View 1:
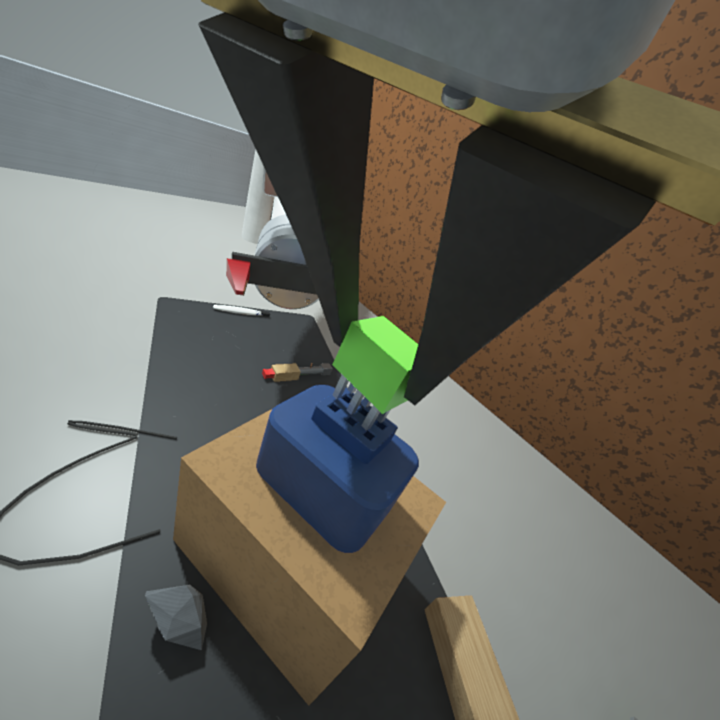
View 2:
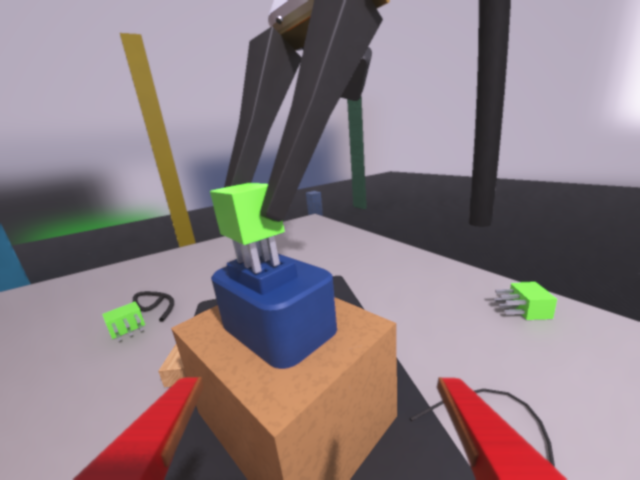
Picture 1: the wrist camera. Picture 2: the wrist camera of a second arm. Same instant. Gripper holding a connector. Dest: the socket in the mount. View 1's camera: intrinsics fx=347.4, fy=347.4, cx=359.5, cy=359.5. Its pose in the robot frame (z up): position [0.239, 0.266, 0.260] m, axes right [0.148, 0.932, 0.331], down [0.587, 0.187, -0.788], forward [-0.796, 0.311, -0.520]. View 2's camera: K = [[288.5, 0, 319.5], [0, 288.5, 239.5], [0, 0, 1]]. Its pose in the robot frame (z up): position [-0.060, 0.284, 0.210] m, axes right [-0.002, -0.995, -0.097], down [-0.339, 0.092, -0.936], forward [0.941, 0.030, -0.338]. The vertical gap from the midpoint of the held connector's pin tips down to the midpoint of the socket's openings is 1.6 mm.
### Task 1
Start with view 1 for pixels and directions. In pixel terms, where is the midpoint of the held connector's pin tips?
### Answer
[358, 407]
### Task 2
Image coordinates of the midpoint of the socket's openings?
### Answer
[358, 415]
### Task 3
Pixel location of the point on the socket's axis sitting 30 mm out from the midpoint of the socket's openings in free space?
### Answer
[378, 373]
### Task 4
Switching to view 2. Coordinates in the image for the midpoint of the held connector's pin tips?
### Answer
[257, 263]
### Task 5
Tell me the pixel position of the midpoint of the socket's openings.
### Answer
[260, 262]
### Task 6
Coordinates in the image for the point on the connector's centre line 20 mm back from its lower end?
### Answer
[251, 232]
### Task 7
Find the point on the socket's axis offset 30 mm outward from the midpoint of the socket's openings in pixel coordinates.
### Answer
[251, 216]
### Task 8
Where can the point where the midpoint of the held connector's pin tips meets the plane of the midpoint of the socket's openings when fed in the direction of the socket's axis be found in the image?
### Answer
[258, 265]
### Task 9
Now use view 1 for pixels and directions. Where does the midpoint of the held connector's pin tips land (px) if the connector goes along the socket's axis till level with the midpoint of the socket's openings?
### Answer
[357, 409]
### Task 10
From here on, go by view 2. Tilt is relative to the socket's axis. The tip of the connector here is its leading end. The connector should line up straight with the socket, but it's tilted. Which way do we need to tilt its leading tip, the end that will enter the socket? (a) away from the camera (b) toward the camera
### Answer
a
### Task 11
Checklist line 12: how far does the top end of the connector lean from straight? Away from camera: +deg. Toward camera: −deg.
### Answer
2°
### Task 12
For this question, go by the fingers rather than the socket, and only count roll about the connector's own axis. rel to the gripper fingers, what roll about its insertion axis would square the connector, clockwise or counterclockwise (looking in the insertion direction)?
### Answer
counterclockwise
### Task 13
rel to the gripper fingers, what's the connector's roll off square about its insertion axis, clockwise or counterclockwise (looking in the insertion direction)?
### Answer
clockwise
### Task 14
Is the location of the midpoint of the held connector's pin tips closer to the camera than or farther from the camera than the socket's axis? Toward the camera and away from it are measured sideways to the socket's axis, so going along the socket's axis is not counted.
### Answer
Closer
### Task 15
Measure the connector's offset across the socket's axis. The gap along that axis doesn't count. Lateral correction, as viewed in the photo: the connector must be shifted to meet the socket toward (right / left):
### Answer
Right
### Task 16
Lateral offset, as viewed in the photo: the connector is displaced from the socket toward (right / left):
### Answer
Left
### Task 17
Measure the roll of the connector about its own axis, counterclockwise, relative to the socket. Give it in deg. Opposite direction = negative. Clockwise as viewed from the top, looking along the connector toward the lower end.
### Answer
-8
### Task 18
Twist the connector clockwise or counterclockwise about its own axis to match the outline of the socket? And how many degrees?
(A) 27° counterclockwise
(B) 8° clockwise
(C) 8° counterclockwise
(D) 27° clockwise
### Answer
C
